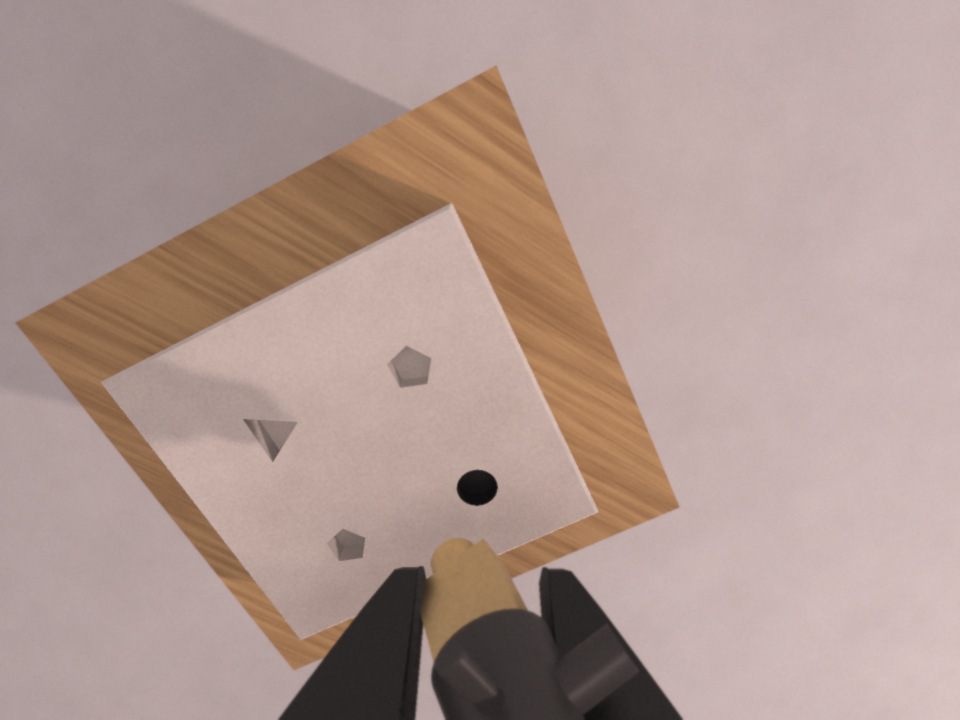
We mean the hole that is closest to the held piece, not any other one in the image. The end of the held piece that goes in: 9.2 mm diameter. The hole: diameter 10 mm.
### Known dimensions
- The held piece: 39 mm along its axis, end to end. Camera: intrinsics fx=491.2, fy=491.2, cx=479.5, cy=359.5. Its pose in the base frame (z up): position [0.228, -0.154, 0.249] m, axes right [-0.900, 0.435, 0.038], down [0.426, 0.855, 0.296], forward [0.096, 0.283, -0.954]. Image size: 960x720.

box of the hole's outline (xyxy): [456, 469, 497, 505]
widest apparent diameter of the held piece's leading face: 47 px
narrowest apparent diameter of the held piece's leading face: 34 px
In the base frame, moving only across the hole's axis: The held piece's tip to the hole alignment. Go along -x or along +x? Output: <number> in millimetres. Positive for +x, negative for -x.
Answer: -4
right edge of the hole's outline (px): [497, 487]
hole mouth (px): [477, 487]
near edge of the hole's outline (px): [477, 469]
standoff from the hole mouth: 26 mm
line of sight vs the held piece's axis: 44°
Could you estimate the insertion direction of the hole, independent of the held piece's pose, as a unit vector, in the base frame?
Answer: [0.00, 0.00, -1.00]
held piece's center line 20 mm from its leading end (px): [487, 645]
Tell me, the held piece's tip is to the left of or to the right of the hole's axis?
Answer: left
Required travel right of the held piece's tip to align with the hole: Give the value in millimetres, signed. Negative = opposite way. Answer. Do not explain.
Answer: 5
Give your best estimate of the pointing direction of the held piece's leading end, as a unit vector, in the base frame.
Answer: [0.23, -0.16, -0.96]
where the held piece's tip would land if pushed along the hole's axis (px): [454, 484]
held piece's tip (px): [453, 557]
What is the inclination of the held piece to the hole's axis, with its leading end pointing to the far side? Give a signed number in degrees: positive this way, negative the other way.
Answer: -3
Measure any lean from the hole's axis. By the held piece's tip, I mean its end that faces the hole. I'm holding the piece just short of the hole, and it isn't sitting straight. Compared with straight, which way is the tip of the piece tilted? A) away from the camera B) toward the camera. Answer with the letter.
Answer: B
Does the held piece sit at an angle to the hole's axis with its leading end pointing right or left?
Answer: left
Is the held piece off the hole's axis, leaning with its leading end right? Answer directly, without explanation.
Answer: no
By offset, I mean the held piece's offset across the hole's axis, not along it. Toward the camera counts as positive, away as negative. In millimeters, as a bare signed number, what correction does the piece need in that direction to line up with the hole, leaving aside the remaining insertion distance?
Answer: -1
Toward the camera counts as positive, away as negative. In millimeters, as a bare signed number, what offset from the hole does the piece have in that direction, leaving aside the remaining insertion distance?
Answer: 1
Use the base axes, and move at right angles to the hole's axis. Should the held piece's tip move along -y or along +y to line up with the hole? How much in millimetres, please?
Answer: 3 mm +y
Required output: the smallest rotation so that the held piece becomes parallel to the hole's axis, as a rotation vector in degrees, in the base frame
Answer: [9, 13, 0]
